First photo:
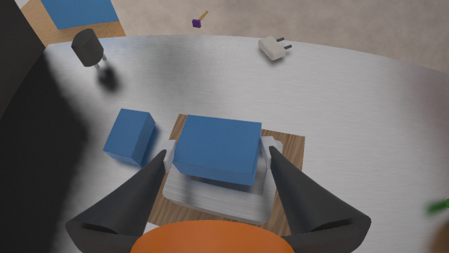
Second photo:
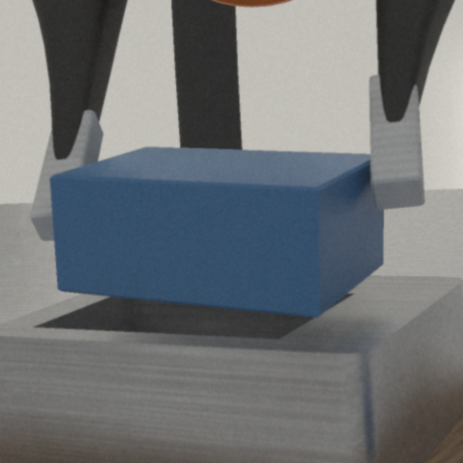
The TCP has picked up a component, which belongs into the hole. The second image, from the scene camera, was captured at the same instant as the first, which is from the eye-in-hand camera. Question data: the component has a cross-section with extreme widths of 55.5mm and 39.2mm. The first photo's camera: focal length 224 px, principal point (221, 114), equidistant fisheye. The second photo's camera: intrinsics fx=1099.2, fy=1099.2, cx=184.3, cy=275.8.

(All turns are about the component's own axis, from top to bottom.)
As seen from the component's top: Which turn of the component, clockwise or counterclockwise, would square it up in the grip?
counterclockwise
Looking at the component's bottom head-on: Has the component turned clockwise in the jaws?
no
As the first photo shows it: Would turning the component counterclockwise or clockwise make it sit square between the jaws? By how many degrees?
14.3 degrees counterclockwise
